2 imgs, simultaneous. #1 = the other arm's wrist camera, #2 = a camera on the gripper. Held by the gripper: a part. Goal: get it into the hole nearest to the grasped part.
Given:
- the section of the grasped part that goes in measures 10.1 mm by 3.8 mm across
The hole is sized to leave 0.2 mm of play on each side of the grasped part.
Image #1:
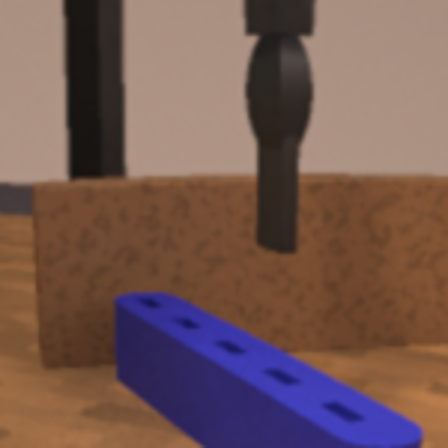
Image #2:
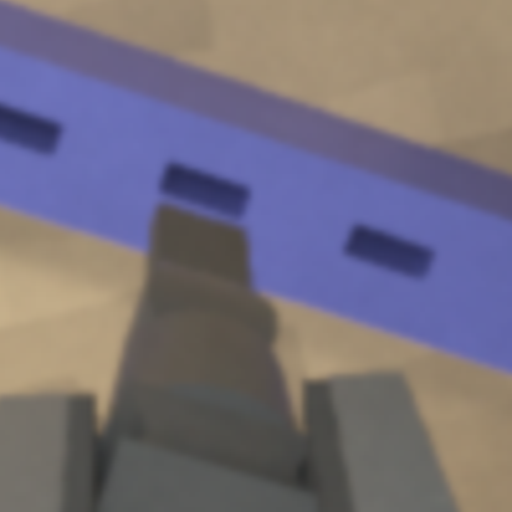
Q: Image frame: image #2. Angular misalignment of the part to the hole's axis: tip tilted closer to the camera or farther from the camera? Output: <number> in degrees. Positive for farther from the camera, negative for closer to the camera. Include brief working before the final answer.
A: If it were straight, the part would be seen about 18° from end-on
It's seen about 18° from end-on
Its rear end leans 18 - 18 = 0°
Answer: 0
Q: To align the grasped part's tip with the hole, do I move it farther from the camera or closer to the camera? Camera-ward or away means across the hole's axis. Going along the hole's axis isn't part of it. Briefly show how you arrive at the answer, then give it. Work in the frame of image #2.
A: Image #2: tip at [198, 229], hole at [205, 190]
Image #1: tip at [276, 248], hole at [281, 376]
Let g be the gap along the axis, d the offset away from image #2's camera, and s the offset to the right in image #2
s ≈ -1.0 mm
In image #2 it looks 4.0 mm out along the axis: 0.3 g + 0.96 d + 0.01 s = 4.0
In image #1 it looks 25.1 mm out along the axis: 0.95 g + 0.26 d + 0.19 s = 25.1
Solving: g = 27.9 mm, d = -4.5 mm
Answer: Farther
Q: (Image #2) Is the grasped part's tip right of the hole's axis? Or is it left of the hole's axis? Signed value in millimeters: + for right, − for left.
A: -1.0
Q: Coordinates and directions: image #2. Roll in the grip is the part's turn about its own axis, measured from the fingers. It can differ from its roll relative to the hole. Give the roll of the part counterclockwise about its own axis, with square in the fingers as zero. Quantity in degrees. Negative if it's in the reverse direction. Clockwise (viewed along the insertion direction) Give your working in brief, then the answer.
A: Across its tip, its midline runs from [154, 216] to [242, 243]
Square in the fingers, that would run from [152, 232] to [244, 227]
So it's rolled about 21° clockwise
Answer: -21
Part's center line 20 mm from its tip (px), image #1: [278, 148]
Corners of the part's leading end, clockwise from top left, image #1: [255, 245], [270, 243], [297, 252], [281, 254]
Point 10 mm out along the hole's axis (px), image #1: [282, 330]
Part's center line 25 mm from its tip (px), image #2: [200, 311]
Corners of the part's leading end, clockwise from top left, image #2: [159, 200], [247, 227], [236, 259], [149, 231]
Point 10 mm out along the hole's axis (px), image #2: [206, 217]
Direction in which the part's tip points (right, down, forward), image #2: [-0.01, -0.44, 0.90]
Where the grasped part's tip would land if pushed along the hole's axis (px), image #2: [194, 153]
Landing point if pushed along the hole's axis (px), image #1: [272, 382]
